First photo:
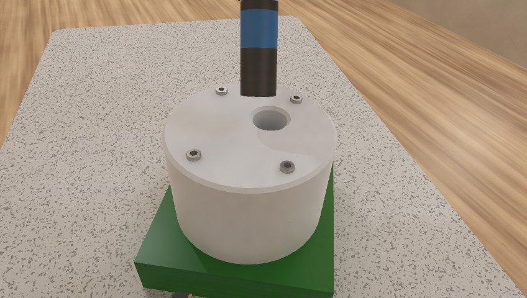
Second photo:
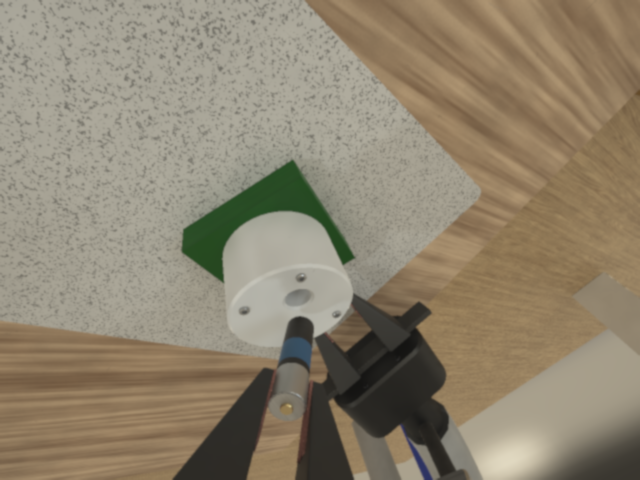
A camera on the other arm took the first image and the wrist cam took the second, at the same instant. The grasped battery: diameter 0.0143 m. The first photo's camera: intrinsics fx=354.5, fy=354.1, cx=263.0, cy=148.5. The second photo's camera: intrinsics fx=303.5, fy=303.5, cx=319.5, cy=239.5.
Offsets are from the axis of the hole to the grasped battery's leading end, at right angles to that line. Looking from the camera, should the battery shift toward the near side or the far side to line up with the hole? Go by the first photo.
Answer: Far side

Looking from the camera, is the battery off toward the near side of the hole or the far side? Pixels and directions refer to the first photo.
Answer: Near side

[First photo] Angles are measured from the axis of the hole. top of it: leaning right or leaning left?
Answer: left

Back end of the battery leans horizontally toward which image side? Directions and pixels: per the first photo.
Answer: Left

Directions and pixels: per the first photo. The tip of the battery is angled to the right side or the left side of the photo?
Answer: It is angled to the right side.

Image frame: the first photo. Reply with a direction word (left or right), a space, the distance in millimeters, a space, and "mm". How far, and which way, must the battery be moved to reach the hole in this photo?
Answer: right 5.3 mm

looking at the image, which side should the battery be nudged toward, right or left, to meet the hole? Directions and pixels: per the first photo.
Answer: right

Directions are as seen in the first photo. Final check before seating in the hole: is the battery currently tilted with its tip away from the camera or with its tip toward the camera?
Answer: It is tilted with its tip 29° toward the camera.

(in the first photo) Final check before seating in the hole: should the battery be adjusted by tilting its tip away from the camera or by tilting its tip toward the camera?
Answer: It should be adjusted by tilting its tip 29° away from the camera.
